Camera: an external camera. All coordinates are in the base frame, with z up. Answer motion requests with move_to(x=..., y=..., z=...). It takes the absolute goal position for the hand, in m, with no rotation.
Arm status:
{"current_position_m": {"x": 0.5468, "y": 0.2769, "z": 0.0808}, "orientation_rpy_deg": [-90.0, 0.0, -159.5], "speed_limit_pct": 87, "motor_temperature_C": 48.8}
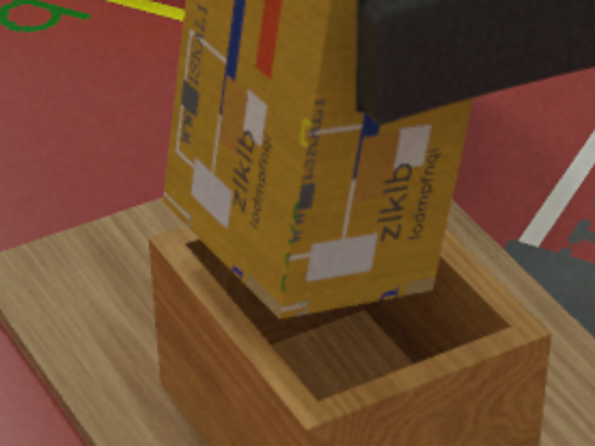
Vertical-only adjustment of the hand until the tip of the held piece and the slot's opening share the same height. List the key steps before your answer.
Now at {"x": 0.5468, "y": 0.2769, "z": 0.0808}
Move by {"x": 0.0000, "y": 0.0000, "z": -0.0052}
x: 0.5468 + 0.0000 = 0.5468
y: 0.2769 + 0.0000 = 0.2769
z: 0.0808 - 0.0052 = 0.0756
So: move_to(x=0.5468, y=0.2769, z=0.0756)
